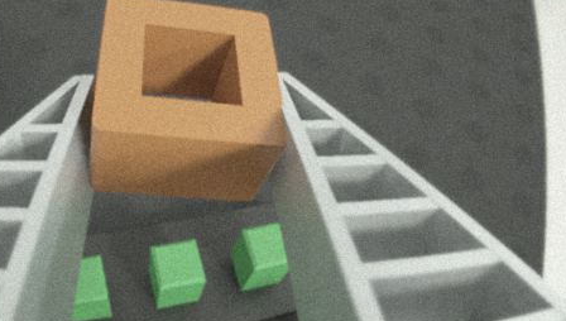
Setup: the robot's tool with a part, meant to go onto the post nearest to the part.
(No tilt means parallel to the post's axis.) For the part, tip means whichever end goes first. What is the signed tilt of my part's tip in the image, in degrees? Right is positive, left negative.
-6°

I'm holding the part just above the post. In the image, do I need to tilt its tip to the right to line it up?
Yes

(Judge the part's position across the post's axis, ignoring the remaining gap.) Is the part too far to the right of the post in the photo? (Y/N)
N

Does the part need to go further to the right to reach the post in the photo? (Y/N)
Y

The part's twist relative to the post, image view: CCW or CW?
CW

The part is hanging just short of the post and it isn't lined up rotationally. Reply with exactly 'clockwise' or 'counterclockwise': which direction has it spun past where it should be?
clockwise

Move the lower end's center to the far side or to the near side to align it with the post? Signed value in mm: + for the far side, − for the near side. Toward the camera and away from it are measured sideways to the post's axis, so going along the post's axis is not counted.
2

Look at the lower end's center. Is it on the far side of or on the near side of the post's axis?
near side

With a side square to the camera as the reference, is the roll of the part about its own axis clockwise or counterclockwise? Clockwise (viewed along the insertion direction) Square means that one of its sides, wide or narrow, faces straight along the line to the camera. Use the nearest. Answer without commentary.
counterclockwise

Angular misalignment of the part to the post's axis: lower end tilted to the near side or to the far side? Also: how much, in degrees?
near side, 2 deg

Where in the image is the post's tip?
(177, 262)

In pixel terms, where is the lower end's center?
(173, 127)

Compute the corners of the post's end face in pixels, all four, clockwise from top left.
(154, 248), (192, 241), (201, 277), (162, 284)

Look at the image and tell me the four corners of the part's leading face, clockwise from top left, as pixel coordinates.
(101, 62), (241, 77), (254, 202), (88, 190)

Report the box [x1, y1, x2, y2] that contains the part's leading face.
[88, 62, 254, 202]

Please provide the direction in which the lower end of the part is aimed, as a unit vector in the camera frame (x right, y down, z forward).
[-0.20, 0.60, 0.78]

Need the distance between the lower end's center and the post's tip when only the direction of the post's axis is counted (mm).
83 mm

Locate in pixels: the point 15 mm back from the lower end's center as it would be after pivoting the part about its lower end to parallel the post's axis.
(178, 78)

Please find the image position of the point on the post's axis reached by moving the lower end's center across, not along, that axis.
(206, 124)

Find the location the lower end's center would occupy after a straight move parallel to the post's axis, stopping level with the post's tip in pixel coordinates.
(158, 265)
